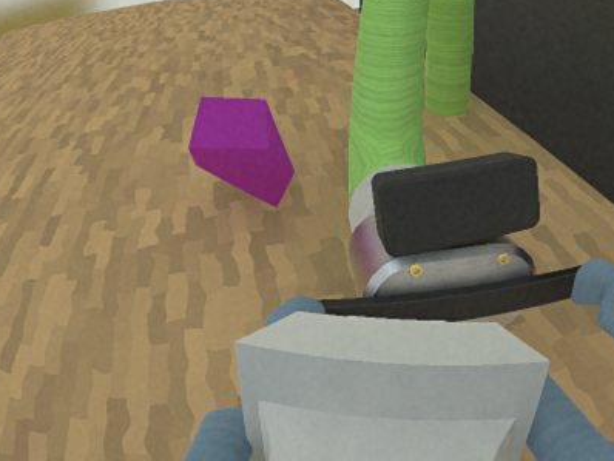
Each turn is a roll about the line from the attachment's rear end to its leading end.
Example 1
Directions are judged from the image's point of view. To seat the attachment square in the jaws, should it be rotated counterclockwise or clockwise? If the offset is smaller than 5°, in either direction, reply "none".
counterclockwise

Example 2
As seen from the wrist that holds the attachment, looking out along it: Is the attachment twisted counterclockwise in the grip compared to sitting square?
no

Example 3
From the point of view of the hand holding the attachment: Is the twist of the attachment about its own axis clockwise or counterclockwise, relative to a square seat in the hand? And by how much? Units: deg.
8° clockwise

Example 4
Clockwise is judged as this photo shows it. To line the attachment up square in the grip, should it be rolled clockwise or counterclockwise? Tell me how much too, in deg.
8° counterclockwise
